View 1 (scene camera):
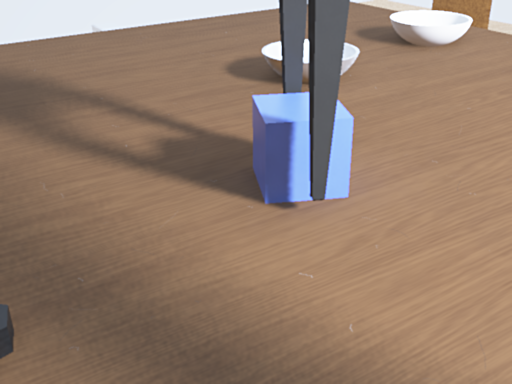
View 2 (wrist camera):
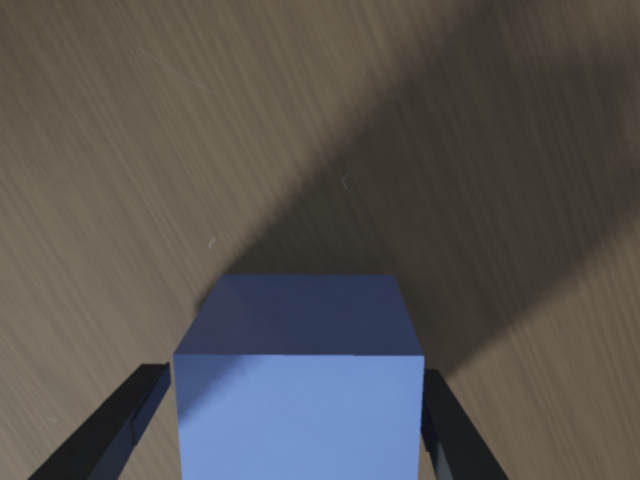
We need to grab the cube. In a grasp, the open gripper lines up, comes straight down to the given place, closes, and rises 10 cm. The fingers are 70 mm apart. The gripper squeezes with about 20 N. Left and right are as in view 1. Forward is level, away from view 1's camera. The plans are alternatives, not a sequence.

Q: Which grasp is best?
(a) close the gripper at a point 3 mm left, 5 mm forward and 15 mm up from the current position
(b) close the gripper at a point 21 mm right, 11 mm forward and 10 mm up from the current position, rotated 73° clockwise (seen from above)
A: (a)

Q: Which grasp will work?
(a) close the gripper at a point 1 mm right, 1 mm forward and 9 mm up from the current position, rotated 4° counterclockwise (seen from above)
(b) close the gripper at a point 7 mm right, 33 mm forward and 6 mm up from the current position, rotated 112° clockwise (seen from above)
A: (a)

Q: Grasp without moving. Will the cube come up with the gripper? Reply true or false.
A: true

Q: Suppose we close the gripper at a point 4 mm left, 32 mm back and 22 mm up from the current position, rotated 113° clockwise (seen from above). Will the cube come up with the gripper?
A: No

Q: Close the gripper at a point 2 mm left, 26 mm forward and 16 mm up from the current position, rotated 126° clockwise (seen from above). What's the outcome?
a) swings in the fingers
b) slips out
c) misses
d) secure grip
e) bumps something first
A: b

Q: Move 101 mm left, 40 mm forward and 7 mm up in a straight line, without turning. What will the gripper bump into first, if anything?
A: The cube
